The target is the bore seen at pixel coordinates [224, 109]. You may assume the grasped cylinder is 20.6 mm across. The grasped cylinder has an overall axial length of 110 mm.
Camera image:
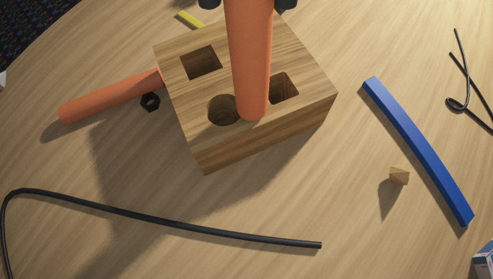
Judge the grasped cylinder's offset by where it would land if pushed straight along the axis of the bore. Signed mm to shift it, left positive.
19 mm
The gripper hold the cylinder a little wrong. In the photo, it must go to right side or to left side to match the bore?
Left side
